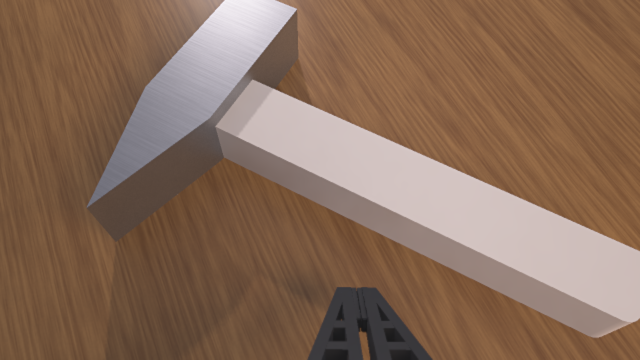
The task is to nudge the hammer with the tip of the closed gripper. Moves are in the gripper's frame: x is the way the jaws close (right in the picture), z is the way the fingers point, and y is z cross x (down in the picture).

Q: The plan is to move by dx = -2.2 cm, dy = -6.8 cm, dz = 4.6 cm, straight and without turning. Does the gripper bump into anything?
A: No
